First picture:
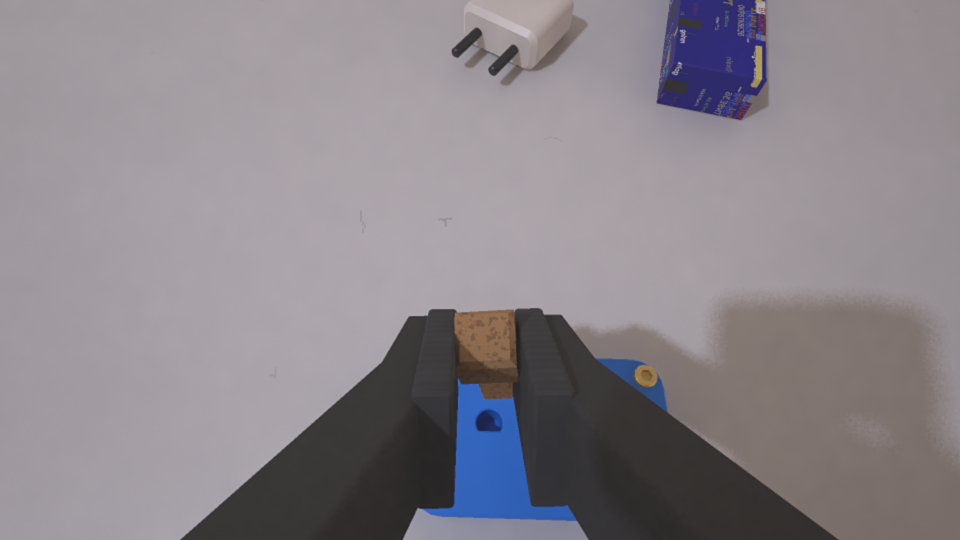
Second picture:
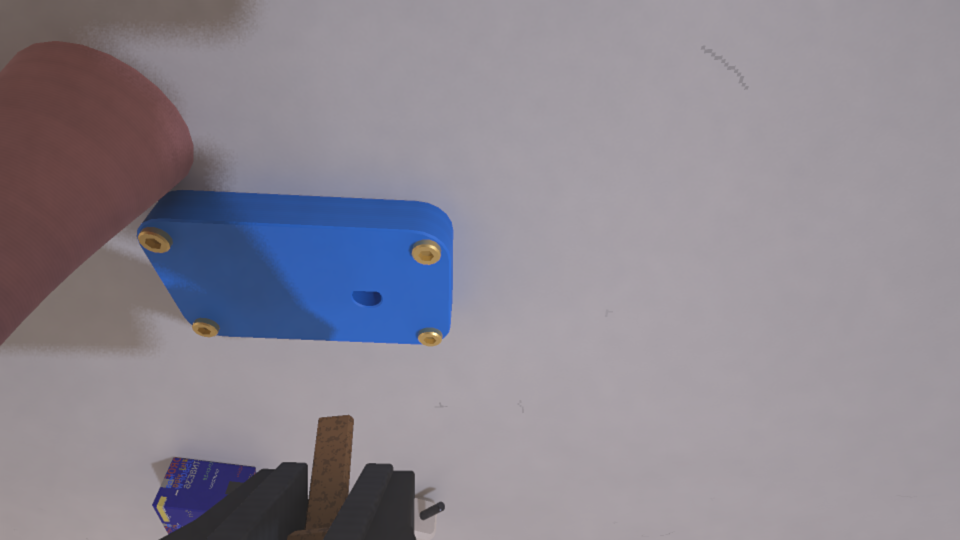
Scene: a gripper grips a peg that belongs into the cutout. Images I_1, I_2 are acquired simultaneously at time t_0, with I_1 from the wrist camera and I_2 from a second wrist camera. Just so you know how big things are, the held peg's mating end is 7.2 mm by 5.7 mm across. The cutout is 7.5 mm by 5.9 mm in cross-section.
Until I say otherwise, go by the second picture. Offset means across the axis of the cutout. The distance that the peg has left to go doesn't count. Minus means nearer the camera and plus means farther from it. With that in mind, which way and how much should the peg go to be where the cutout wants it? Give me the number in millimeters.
-0.8 mm
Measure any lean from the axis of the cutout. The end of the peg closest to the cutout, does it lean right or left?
It leans left.
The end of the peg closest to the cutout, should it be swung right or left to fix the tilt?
It should be swung right.
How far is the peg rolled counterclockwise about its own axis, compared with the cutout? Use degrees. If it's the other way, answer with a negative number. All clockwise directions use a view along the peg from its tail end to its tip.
+3
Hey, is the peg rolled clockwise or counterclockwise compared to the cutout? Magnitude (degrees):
3° counterclockwise
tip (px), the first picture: [497, 389]
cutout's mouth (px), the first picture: [489, 422]
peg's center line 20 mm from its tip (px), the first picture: [490, 360]
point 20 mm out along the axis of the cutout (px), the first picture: [492, 406]
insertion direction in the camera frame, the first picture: [-0.02, 0.47, 0.88]
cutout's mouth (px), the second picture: [366, 297]
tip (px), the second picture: [336, 420]
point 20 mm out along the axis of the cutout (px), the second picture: [351, 364]
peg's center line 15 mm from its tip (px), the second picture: [328, 494]
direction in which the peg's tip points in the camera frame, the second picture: [-0.10, -0.72, 0.68]
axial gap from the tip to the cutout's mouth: 33.3 mm
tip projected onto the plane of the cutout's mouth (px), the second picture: [364, 299]
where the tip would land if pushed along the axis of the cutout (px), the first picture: [491, 420]
